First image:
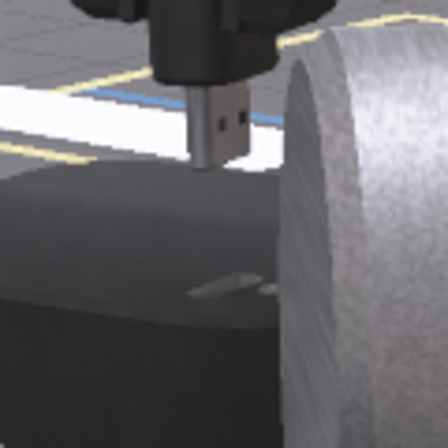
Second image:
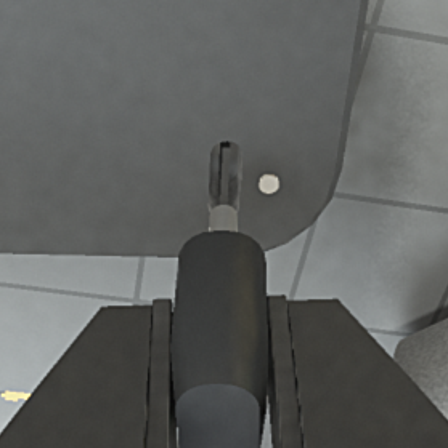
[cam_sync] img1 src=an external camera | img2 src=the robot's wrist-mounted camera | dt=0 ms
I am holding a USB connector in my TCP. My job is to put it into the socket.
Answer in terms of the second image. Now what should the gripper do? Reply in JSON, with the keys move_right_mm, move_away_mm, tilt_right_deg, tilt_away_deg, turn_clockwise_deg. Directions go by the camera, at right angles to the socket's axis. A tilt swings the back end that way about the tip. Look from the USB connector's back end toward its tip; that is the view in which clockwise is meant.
{"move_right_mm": 0.3, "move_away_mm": 0.0, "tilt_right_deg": 2, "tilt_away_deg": 0, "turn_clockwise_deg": 4}
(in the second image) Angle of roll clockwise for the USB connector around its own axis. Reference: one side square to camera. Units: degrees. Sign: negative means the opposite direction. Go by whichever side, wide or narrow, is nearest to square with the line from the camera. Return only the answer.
-3
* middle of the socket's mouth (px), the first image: x=226, y=285
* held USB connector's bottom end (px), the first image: x=220, y=161
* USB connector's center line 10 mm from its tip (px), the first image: x=214, y=36
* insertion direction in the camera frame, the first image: [-0.02, 0.92, 0.39]
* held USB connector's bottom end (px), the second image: x=224, y=241
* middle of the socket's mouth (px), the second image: x=225, y=181
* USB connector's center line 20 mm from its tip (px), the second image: x=219, y=393
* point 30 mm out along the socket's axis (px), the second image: x=234, y=391
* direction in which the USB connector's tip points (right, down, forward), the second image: [0.02, -0.71, 0.70]
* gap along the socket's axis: 10.2 mm
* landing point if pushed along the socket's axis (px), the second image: x=221, y=181
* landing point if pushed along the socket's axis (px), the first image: x=222, y=285
